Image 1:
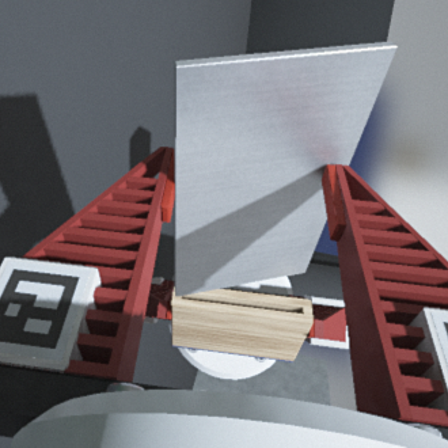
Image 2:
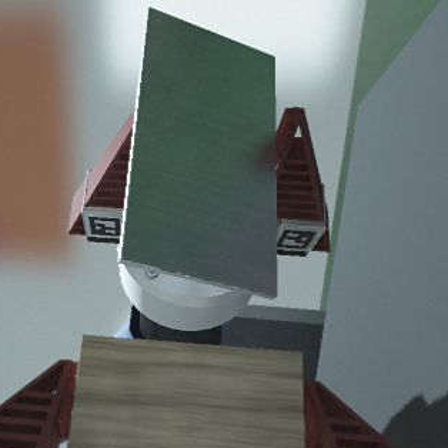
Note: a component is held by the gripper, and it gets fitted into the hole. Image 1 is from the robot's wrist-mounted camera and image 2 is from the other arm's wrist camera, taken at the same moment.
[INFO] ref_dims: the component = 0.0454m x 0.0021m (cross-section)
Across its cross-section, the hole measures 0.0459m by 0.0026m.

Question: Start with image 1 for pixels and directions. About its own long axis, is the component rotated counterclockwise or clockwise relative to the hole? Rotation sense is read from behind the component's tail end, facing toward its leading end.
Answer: Counterclockwise
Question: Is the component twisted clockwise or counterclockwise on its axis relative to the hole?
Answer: Counterclockwise
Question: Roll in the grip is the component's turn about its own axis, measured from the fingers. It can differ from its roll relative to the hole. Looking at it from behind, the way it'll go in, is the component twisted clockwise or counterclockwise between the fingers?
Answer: counterclockwise
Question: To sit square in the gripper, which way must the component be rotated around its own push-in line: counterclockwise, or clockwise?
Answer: It must be rotated clockwise, by 18 degrees.
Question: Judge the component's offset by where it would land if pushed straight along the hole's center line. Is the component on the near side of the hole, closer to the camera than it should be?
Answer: Yes
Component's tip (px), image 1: (241, 281)
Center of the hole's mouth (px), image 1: (241, 302)
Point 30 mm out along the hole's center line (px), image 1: (251, 260)
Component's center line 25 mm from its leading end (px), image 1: (250, 240)
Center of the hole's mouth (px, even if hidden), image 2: (189, 349)
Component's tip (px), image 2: (200, 281)
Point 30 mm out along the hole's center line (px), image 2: (195, 242)
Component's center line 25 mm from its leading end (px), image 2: (204, 201)
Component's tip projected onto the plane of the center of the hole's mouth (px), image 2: (197, 353)
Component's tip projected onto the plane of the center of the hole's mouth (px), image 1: (235, 308)
